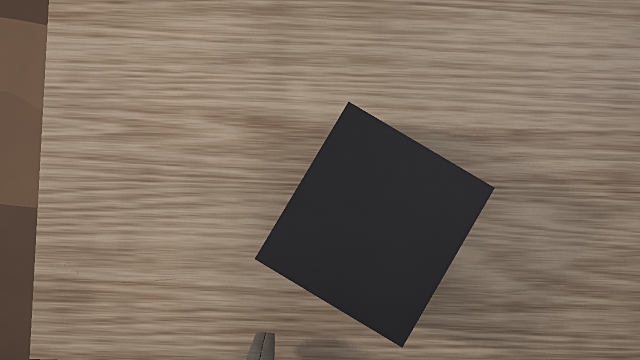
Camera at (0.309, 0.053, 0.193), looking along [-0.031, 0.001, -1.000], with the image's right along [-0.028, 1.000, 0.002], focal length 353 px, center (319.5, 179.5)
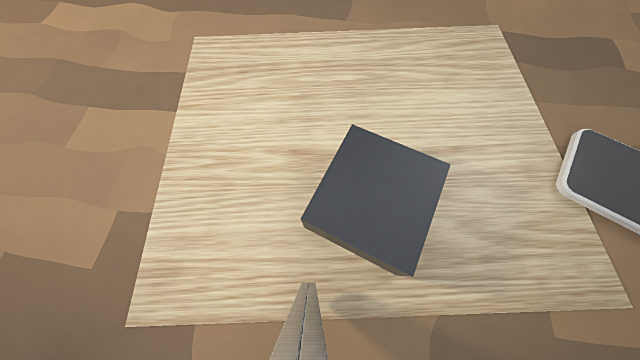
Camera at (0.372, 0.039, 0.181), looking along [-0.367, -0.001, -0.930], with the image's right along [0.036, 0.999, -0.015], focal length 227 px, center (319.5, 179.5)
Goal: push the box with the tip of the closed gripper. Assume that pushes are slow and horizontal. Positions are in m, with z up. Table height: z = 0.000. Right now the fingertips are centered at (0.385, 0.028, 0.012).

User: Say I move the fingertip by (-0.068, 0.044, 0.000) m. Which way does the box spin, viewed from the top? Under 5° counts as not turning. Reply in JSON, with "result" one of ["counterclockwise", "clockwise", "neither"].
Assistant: {"result": "clockwise"}

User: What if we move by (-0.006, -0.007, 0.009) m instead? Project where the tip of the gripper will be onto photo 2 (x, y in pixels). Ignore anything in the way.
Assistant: (297, 281)

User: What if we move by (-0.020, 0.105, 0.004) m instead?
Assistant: (460, 252)

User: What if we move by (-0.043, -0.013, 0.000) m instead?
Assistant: (290, 226)
